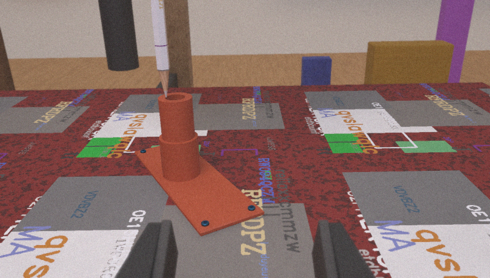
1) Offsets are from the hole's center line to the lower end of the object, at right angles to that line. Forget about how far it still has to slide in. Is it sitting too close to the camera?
Yes
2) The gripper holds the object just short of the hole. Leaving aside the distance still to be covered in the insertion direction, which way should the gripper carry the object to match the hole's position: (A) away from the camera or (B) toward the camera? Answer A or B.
A
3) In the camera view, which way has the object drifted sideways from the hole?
To the left
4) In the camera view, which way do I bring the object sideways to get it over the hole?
To the right
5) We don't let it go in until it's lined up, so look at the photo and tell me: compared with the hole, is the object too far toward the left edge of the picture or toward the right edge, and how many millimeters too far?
Toward the left edge, 5.5 mm
